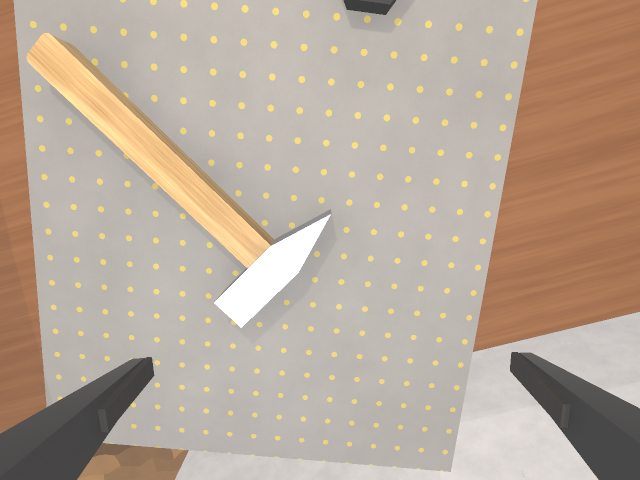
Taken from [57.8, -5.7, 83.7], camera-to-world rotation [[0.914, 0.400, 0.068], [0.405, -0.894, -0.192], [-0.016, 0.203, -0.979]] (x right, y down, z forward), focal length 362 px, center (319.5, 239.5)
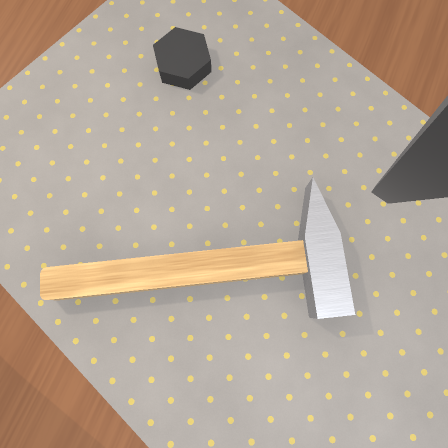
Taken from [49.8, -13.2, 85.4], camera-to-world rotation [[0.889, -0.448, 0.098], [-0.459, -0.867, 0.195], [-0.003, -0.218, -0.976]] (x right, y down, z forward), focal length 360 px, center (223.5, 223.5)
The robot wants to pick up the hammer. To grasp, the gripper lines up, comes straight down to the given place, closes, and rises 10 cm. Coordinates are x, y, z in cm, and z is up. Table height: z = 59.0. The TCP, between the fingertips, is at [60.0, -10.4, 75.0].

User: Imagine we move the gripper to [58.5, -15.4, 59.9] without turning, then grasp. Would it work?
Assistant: No.

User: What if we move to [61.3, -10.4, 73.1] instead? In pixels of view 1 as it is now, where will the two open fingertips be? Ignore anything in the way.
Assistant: [220, 350] and [518, 346]

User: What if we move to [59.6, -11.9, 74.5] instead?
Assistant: [132, 398] and [462, 394]

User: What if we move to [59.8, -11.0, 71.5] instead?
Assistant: [188, 328] and [448, 324]

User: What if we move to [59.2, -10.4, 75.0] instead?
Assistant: [126, 355] and [484, 350]

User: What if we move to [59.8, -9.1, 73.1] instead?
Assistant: [190, 299] and [495, 293]

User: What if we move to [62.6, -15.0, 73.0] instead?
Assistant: [208, 472] and [478, 470]

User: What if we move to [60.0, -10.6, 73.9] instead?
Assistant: [170, 353] and [489, 348]
